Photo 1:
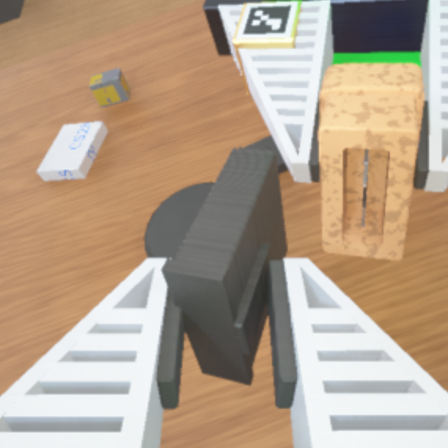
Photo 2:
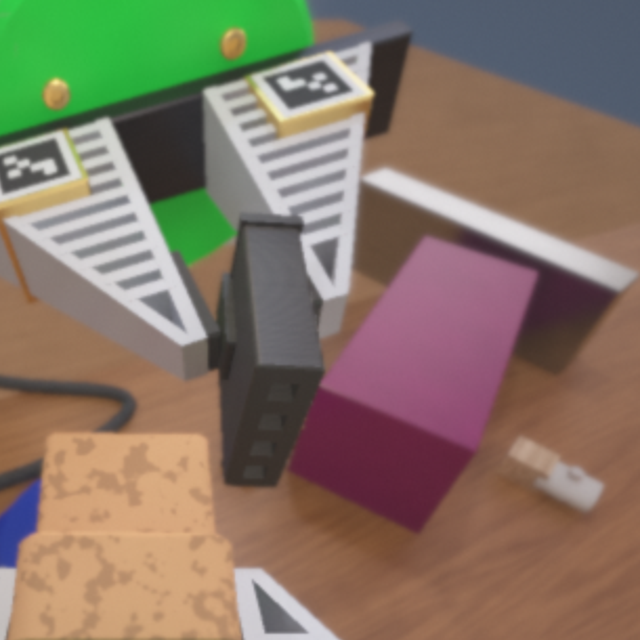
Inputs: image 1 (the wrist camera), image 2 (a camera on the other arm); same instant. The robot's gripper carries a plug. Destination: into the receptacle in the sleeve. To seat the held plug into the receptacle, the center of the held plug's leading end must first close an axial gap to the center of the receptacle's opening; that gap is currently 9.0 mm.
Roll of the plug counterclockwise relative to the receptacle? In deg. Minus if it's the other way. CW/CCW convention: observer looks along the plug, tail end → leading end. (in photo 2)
0.4
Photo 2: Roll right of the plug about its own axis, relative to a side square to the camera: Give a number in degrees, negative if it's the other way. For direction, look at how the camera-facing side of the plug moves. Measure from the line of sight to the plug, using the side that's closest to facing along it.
15.3
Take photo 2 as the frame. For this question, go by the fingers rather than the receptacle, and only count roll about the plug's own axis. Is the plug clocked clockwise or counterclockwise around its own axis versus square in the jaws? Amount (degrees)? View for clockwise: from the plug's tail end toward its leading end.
10.1 deg counterclockwise
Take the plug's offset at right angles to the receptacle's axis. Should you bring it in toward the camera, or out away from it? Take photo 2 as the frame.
Out away from it
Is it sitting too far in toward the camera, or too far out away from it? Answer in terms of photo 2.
Too far in toward the camera
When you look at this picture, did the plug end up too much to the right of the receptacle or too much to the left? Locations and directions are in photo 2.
right
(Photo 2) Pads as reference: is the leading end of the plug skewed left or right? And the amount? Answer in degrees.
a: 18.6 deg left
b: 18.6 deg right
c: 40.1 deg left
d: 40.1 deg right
a
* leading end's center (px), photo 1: [262, 202]
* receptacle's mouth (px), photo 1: [363, 200]
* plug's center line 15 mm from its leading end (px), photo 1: [239, 260]
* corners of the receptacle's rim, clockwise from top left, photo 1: [342, 147], [390, 149], [382, 246], [342, 242]
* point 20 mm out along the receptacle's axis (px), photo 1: [357, 278]
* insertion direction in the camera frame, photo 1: [0.27, -0.63, 0.73]
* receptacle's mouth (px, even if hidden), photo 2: [126, 513]
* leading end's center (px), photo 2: [267, 436]
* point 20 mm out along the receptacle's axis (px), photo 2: [127, 400]
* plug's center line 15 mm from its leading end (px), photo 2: [259, 356]
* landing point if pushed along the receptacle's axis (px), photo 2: [276, 492]
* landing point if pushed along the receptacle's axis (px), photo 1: [271, 173]
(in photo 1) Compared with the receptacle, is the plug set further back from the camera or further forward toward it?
Further forward
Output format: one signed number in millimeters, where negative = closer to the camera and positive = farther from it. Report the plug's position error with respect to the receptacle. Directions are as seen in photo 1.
-2.3
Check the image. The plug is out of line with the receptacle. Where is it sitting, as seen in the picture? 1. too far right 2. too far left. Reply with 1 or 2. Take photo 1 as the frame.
2
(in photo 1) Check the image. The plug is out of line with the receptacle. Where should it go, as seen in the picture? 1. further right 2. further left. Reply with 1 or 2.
1
